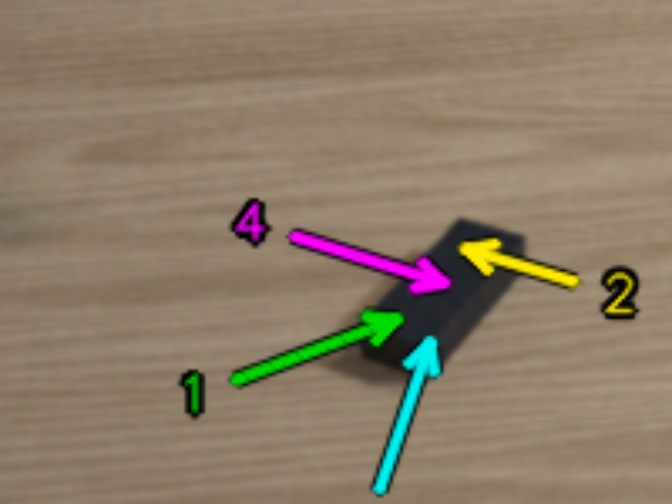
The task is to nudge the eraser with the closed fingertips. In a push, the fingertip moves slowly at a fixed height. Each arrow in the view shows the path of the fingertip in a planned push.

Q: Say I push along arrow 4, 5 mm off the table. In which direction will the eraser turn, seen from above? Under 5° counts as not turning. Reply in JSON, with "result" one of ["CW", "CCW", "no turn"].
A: {"result": "CW"}
